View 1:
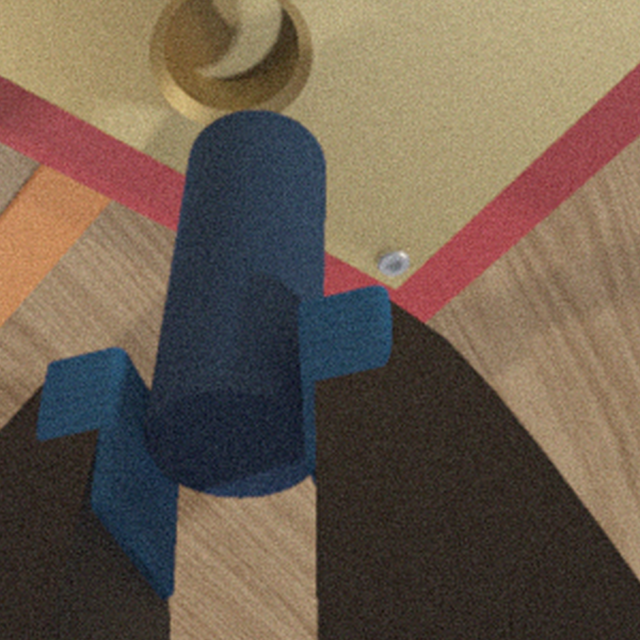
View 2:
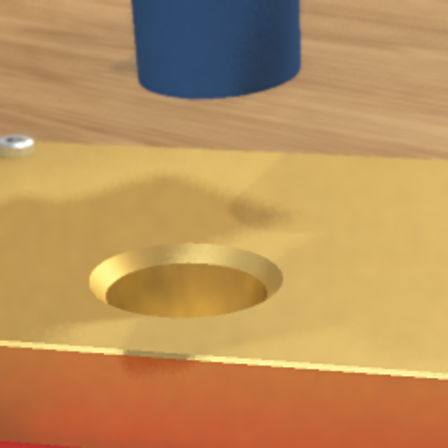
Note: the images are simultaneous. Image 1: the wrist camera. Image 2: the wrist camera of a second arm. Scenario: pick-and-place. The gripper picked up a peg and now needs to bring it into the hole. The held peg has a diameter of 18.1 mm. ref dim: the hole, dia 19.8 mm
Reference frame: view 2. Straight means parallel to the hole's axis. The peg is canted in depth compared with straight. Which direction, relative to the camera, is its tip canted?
Away from the camera
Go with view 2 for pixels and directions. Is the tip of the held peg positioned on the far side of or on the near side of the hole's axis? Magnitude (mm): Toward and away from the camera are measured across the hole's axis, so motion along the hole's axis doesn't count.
near side, 0.6 mm
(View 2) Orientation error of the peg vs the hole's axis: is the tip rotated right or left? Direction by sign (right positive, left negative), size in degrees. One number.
3.2
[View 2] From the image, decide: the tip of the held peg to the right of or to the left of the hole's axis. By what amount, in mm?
right, 3.9 mm
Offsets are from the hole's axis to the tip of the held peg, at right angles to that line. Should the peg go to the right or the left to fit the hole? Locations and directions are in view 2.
It should go to the left.
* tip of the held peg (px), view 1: (256, 169)
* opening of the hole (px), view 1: (231, 57)
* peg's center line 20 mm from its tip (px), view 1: (247, 276)
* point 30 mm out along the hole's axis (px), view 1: (230, 185)
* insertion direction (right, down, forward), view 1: [0.00, -0.76, 0.65]
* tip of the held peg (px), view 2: (218, 71)
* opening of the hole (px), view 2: (185, 278)
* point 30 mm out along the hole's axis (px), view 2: (182, 11)
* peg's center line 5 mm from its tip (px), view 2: (216, 23)
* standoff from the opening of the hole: 23.9 mm
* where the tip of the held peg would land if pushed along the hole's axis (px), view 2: (218, 279)
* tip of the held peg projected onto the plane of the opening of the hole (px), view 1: (254, 70)
